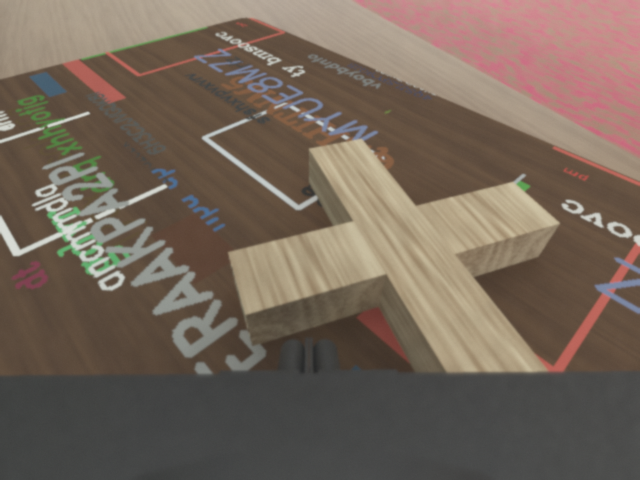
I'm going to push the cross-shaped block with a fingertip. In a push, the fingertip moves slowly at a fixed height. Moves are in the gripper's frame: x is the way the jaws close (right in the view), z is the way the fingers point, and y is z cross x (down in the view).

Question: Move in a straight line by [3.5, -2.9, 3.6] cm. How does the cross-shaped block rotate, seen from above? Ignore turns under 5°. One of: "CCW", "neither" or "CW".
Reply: neither
